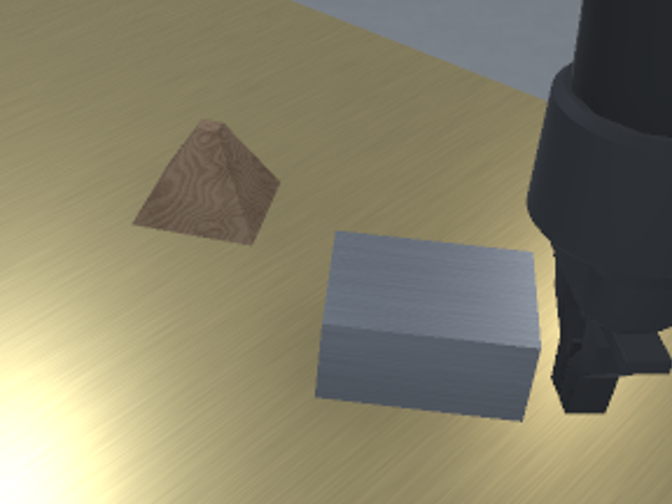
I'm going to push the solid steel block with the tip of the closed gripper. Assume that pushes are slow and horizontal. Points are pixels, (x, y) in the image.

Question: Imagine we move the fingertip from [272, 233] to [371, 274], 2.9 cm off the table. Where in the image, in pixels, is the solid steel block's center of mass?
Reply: [426, 323]

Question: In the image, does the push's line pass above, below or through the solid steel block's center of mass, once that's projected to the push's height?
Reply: Through it

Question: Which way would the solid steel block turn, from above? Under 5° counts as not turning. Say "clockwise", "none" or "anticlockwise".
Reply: none
